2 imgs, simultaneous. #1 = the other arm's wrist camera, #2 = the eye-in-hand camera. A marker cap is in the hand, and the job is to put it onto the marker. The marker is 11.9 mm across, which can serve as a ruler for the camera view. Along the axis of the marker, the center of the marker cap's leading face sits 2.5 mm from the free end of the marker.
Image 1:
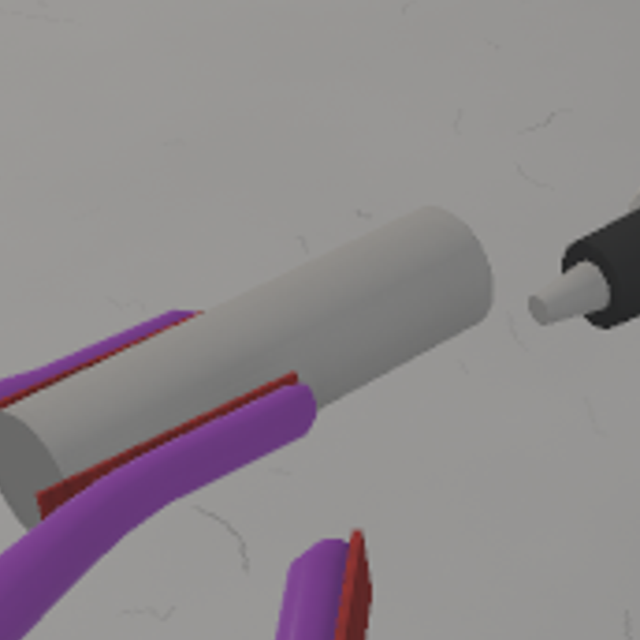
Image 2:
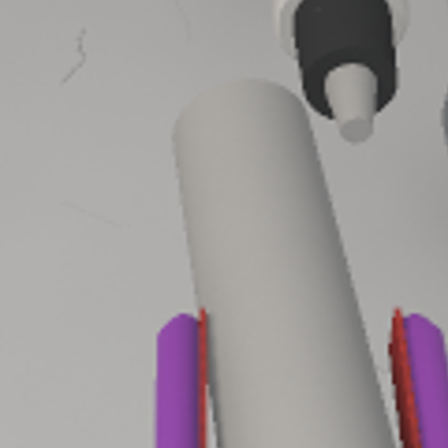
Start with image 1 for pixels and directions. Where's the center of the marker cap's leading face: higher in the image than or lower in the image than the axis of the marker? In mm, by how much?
8.8 mm higher
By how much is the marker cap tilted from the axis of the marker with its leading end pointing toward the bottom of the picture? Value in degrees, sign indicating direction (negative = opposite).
-3
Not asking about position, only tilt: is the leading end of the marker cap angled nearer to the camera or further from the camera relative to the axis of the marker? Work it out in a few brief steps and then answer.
If it were straight, the marker cap would be seen about 60° from end-on
It's seen about 54° from end-on
Its tail end leans 60 - 54 = 6° nearer to the camera, so its leading end points further from the camera
Final answer: further
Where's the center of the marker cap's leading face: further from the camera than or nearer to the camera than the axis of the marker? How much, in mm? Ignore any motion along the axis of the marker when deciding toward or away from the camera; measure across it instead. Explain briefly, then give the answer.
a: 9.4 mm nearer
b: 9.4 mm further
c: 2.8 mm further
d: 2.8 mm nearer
Image 1: leading end at [450, 265], marker at [538, 310]
Image 2: leading end at [241, 132], marker at [356, 130]
Let g be the gap along the axis, d the offset away from image 1's camera, and s the offset downward in image 1
s ≈ -8.8 mm
In image 1 it looks 7.0 mm out along the axis: 0.85 g + 0.53 d + 0.01 s = 7.0
In image 2 it looks -12.2 mm across the axis (right is positive): -0.91 d + 0.41 s = -12.2
Solving: g = 2.5 mm, d = 9.4 mm
Final answer: b
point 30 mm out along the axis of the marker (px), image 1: [316, 414]
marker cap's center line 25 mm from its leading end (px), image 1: [280, 352]
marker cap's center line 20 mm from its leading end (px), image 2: [268, 264]
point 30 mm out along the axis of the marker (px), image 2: [385, 338]
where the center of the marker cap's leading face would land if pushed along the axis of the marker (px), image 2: [240, 117]
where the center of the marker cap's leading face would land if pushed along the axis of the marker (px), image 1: [467, 257]
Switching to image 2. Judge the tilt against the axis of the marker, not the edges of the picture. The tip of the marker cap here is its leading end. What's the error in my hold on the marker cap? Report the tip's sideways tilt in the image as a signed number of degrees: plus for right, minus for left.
-6°
